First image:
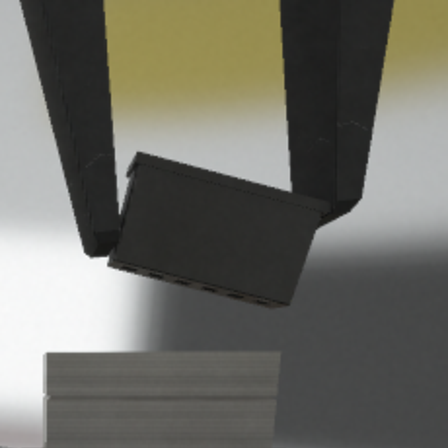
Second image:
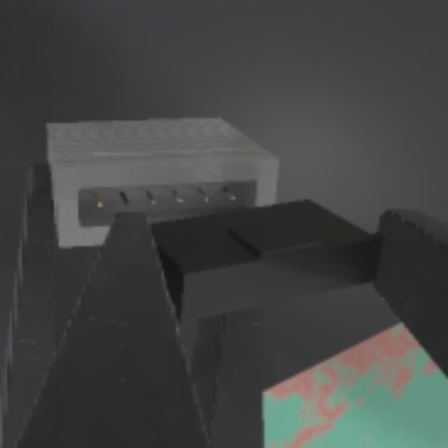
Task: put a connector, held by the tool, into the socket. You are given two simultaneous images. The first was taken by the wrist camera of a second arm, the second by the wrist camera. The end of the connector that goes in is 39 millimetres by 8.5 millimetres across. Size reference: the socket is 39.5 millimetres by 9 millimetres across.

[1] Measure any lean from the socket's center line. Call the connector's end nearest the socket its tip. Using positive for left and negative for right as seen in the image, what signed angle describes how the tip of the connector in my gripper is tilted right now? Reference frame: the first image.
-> 14°
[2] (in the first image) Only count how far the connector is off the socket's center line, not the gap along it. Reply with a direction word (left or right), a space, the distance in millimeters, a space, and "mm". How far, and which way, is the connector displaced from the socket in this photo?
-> right 8.3 mm
